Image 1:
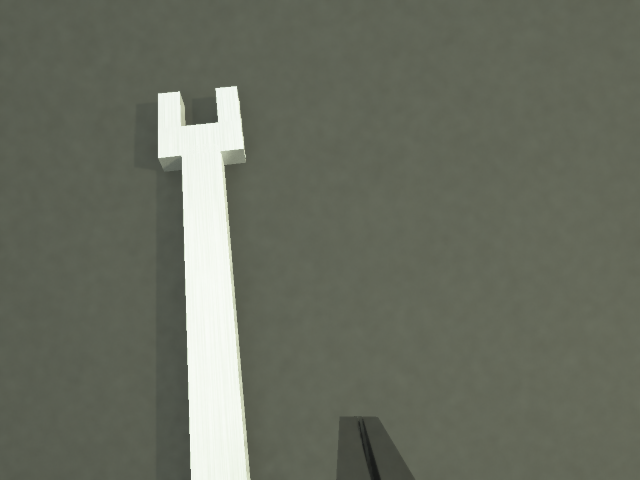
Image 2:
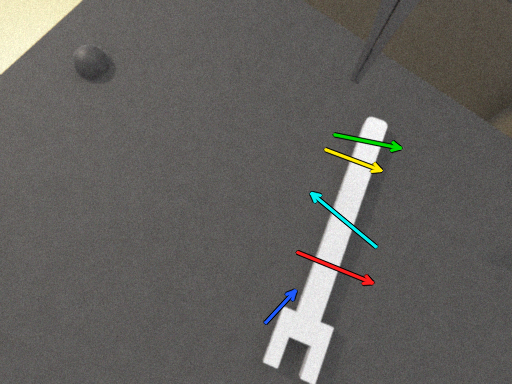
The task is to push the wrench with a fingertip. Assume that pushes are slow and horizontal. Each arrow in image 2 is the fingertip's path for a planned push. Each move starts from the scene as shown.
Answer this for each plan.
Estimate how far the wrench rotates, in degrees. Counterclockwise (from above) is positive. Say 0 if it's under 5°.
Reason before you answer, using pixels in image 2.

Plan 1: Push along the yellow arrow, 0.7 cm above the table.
Center of mass: (331, 247)
Path: (325, 149) to (380, 170)
Looking along the push, its line passes 10.0 cm left of the center of mass.
Pushing on the left turns it clockwise.
Answer: -13

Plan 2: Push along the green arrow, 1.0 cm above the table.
Center of mass: (331, 247)
Path: (334, 134) to (400, 148)
Looking along the push, its line passes 12.4 cm left of the center of mass.
Pushing on the left turns it clockwise.
Answer: -14
